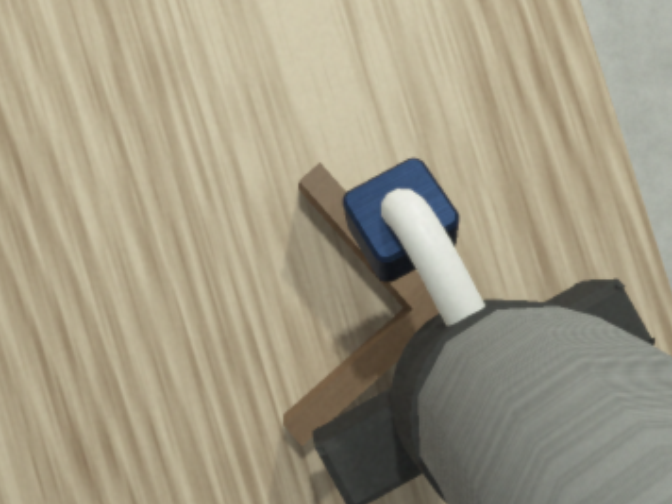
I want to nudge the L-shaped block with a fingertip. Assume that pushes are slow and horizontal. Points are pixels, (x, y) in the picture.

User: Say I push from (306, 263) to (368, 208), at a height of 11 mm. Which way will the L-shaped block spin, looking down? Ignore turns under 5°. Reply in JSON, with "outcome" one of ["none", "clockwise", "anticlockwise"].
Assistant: {"outcome": "clockwise"}
